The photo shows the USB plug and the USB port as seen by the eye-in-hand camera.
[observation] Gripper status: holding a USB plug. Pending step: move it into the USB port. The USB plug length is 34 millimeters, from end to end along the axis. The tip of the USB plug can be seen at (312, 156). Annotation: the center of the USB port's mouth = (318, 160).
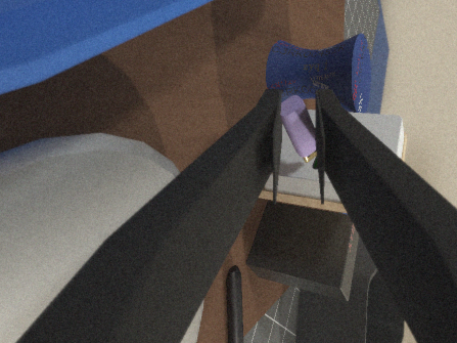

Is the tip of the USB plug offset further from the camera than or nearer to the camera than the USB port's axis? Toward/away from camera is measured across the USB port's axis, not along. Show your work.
Tip at (312, 156), USB port at (318, 160)
Gap along the axis ≈ 7.1 mm
Pushed straight in, it lands at (315, 168)
Its miss has a component of 6.0 px nearer to the camera
Scale that way ≈ 1.65 px/mm
Offset = 6.0 / 1.65 = 3.6 mm
So: nearer
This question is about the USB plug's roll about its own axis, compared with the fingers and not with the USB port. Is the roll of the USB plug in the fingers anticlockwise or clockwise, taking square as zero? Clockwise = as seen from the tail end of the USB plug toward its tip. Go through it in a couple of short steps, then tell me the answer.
Across its tip, its midline runs from (305, 162) to (319, 150)
Square in the fingers, that would run from (303, 158) to (321, 154)
So it's rolled about 33° anticlockwise
So: anticlockwise
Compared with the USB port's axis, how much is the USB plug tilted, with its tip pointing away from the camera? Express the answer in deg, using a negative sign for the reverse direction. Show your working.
If it were straight, the USB plug would be seen about 46° from end-on
It's seen about 38° from end-on
Its tail end leans 46 - 38 = 8° nearer to the camera, so its tip points further from the camera
So: 8
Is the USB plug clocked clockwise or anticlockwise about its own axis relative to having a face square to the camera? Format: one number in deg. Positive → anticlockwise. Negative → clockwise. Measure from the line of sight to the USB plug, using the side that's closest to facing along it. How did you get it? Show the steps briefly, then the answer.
Across its tip, its midline runs from (305, 162) to (319, 150)
Square to the camera, that would run from (304, 160) to (320, 152)
So it's rolled about 15° anticlockwise
So: 15
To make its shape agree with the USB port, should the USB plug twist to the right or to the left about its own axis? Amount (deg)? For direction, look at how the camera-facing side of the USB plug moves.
right, 39 degrees
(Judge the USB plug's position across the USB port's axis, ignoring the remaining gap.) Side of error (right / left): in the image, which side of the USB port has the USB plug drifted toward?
Left
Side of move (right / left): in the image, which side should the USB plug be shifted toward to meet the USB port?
Right
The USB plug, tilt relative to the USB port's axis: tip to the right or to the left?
right
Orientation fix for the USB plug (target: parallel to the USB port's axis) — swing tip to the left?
yes
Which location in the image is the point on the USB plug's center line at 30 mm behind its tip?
(292, 111)
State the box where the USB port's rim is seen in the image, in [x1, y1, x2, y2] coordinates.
[313, 154, 323, 168]
